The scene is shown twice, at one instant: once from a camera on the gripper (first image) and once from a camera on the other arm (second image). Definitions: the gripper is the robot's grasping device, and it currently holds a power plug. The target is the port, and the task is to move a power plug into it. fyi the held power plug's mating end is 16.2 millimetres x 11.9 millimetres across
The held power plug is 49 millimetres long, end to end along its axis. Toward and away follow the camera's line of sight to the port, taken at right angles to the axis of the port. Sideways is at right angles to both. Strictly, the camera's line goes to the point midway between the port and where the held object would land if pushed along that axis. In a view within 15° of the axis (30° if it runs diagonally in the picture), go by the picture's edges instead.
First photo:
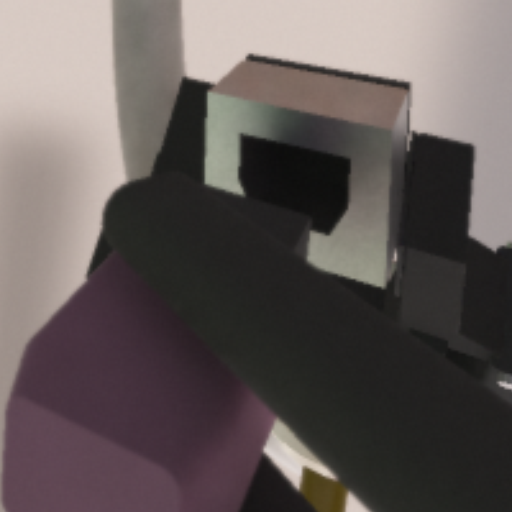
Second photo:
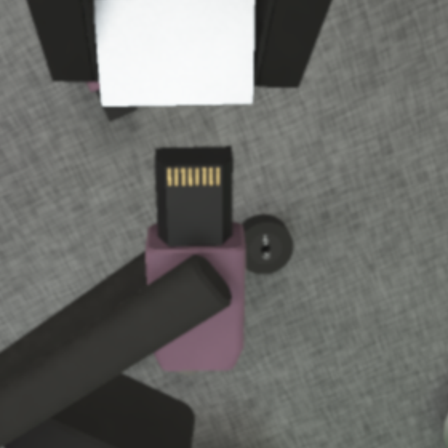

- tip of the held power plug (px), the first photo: (250, 238)
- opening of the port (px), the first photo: (291, 185)
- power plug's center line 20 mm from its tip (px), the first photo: (201, 315)
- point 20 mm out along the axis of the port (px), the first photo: (253, 248)
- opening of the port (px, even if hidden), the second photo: (180, 88)
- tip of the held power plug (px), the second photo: (193, 155)
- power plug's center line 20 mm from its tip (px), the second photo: (195, 244)
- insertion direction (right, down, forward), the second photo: [-0.03, -0.86, -0.51]
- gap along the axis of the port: 13 mm
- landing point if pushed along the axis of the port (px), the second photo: (192, 91)
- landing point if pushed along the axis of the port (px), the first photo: (275, 199)
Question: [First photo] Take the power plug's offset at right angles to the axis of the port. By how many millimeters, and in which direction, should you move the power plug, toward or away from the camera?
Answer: 4 mm toward the camera
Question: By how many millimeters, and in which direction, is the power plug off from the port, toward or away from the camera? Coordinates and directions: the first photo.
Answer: 4 mm away from the camera
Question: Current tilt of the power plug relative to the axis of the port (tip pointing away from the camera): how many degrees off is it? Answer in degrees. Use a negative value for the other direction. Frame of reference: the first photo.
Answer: 0.8
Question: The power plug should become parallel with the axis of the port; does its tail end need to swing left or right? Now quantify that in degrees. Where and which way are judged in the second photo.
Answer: 0.1° right
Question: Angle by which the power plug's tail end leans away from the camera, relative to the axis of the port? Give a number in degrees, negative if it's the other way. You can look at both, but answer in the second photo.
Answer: 0.8
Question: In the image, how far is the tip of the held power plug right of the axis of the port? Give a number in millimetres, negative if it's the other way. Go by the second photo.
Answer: 2
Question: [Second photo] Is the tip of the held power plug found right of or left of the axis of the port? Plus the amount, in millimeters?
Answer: 2 mm right
